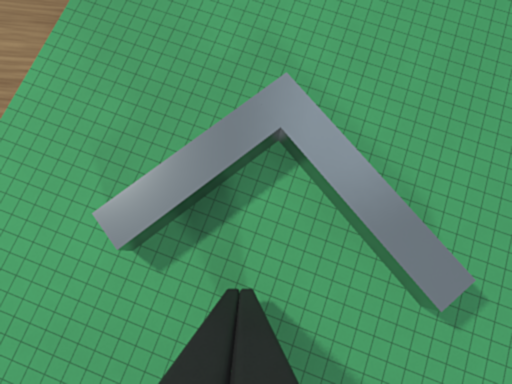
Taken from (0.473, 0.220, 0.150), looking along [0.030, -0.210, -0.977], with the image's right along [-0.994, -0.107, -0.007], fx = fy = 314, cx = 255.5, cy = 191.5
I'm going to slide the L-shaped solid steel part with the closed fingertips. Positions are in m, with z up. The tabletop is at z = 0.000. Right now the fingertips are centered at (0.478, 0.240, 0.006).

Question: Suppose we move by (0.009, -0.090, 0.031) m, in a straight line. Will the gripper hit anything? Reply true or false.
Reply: false

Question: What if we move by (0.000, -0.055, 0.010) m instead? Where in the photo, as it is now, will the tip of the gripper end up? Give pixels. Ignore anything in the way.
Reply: (253, 178)

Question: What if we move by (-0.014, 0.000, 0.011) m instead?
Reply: (272, 313)
